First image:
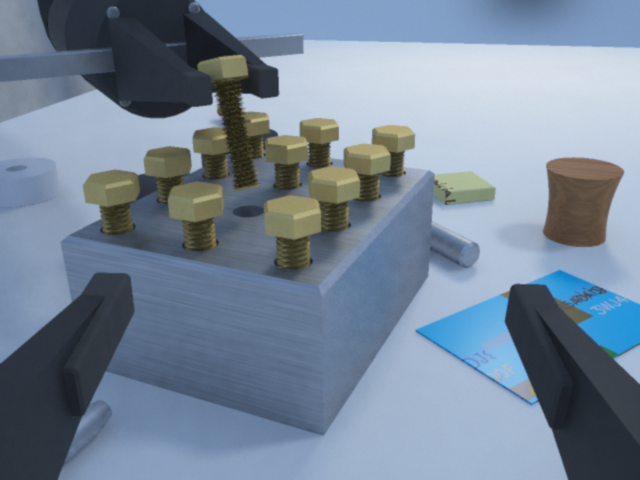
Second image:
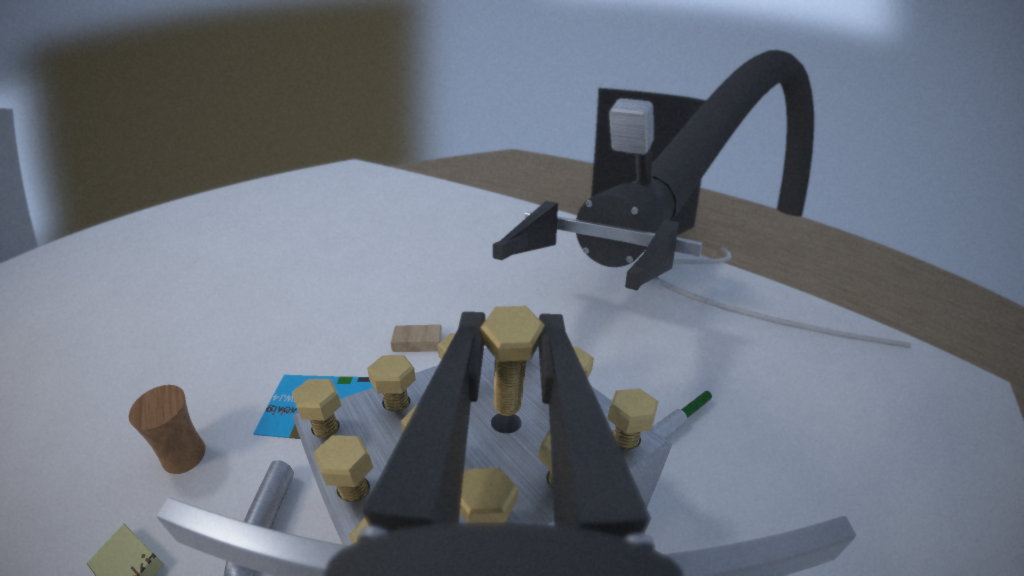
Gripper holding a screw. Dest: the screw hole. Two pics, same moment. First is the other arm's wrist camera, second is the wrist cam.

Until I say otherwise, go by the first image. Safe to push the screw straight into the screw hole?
No. Swing the screw's back end 8° right and 15° to the near side, pivoting on its lower end. Move the screw 0.5 mm to the far side. Then guide it straight in.
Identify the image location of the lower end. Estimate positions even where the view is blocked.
[246, 188]
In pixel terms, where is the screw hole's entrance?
[248, 211]
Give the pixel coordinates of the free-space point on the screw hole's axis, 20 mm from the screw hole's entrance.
[245, 155]
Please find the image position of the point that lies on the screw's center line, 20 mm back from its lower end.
[235, 130]
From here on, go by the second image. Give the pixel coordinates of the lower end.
[507, 404]
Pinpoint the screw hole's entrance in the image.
[506, 422]
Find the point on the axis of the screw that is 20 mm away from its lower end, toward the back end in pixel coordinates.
[509, 372]
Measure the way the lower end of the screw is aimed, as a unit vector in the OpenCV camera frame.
[-0.04, 0.73, 0.69]
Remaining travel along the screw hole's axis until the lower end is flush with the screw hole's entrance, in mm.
8.7 mm
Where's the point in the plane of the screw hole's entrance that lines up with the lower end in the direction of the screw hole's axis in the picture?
[507, 421]
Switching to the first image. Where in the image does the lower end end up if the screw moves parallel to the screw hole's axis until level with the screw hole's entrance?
[248, 211]
